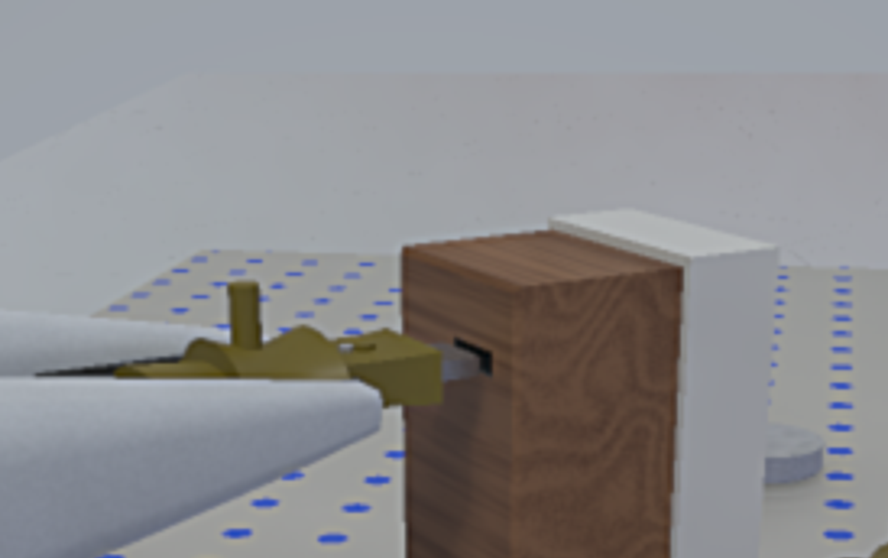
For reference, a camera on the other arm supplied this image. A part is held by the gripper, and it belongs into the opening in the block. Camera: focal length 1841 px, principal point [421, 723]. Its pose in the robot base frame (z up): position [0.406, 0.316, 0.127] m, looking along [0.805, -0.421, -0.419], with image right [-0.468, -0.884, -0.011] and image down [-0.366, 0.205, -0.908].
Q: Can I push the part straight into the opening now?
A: Yes. It's lined up and straight, so slide it straight in.

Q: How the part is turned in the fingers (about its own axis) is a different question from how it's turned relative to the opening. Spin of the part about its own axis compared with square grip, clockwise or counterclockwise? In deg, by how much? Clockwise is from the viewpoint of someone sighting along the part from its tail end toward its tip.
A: 0 deg

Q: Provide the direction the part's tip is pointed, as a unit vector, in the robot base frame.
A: [0.00, -1.00, 0.00]

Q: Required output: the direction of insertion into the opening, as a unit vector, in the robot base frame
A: [0.00, -1.00, 0.00]
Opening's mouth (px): [473, 356]
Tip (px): [461, 358]
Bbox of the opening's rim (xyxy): [454, 338, 492, 375]
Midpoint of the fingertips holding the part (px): [322, 378]
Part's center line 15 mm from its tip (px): [360, 372]
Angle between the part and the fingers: 0 deg
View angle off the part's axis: 62 deg
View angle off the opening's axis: 62 deg
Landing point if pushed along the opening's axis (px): [473, 356]
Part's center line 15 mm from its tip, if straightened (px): [360, 372]
